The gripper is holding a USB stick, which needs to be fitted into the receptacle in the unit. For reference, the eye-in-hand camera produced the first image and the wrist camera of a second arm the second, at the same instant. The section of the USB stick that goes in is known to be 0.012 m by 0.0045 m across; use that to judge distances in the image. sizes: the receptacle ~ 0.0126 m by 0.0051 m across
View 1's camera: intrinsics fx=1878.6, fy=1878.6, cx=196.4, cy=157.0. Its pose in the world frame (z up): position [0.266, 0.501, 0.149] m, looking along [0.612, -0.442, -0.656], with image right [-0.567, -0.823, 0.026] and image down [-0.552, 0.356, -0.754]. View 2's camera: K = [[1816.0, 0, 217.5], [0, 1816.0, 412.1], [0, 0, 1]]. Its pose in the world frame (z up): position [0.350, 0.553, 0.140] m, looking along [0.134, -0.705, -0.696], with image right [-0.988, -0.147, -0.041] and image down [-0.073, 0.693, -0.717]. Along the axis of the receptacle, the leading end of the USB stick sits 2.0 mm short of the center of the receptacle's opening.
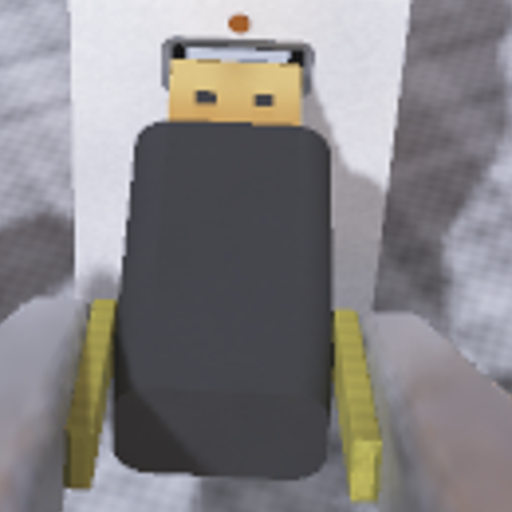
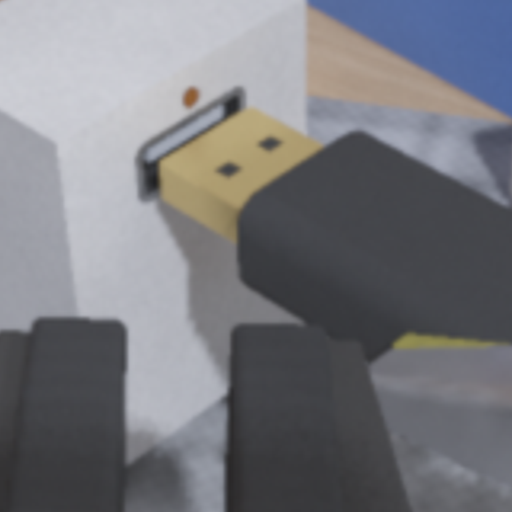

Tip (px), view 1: (235, 79)
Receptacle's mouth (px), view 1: (237, 67)
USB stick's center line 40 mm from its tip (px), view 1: (221, 401)
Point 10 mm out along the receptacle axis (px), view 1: (235, 136)
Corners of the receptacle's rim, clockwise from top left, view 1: (170, 43), (305, 49), (302, 91), (169, 86)
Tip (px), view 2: (206, 151)
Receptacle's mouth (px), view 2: (192, 144)
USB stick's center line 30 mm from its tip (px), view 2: (456, 294)
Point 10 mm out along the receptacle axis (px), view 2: (269, 188)
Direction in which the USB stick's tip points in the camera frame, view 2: [-0.70, -0.48, 0.53]
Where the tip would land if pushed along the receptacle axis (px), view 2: (191, 143)
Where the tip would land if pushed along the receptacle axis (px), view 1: (235, 65)
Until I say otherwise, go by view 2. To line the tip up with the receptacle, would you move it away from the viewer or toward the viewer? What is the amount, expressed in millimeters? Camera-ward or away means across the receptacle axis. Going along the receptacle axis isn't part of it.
Away, 0.3 mm
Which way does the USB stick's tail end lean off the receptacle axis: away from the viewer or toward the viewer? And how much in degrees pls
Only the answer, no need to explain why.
Toward, 0.3 degrees
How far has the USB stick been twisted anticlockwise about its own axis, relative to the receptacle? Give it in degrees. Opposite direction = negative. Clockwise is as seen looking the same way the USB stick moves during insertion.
0.0
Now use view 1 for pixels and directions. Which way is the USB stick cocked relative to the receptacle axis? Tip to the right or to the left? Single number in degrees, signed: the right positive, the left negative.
0.4
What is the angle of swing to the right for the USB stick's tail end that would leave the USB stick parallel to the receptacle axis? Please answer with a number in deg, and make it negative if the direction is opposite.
0.4
